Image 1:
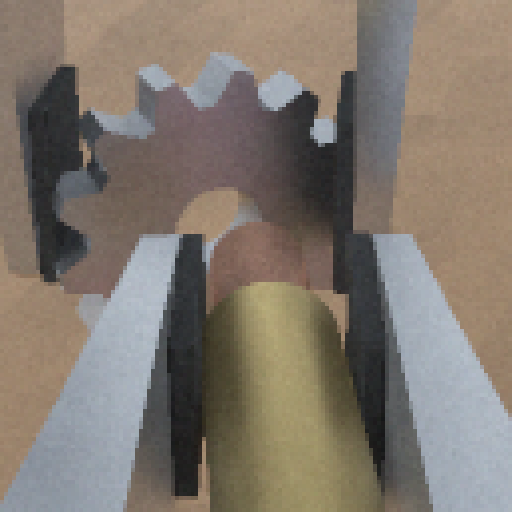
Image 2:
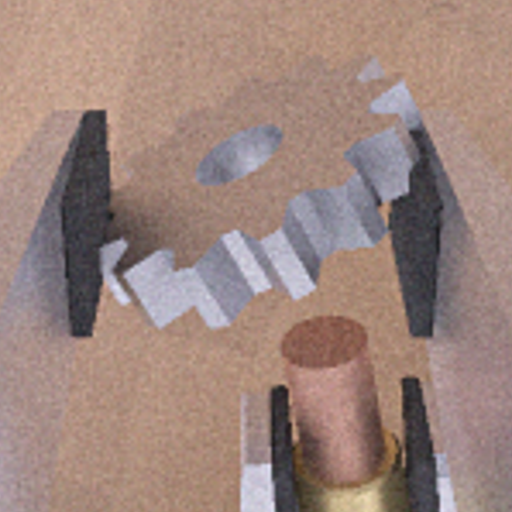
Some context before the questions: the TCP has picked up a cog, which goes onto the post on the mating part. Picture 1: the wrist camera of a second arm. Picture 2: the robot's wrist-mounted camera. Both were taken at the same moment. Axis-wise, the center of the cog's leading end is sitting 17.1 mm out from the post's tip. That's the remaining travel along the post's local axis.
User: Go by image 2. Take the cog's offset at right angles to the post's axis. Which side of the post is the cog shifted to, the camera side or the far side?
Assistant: The far side, 3.9 mm.
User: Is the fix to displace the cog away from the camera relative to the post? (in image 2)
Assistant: No
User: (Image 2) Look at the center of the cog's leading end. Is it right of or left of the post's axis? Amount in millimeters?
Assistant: 3.2 mm left
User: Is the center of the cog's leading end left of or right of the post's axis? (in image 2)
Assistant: left
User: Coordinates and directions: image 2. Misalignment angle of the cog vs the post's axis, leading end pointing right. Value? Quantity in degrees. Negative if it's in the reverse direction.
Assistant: 17
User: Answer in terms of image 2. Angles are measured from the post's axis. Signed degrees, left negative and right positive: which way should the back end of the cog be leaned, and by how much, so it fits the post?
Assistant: +17°
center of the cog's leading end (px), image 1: (218, 230)
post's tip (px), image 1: (256, 264)
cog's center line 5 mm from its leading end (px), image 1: (205, 214)
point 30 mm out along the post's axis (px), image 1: (239, 161)
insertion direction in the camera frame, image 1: [0.07, 0.43, -0.90]
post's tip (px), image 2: (323, 341)
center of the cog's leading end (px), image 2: (269, 208)
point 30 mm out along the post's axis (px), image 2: (281, 119)
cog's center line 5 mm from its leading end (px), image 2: (249, 174)
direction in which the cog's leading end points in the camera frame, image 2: [0.47, 0.80, 0.37]
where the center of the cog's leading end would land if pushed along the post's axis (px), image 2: (293, 327)
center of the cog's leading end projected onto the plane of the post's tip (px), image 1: (226, 295)
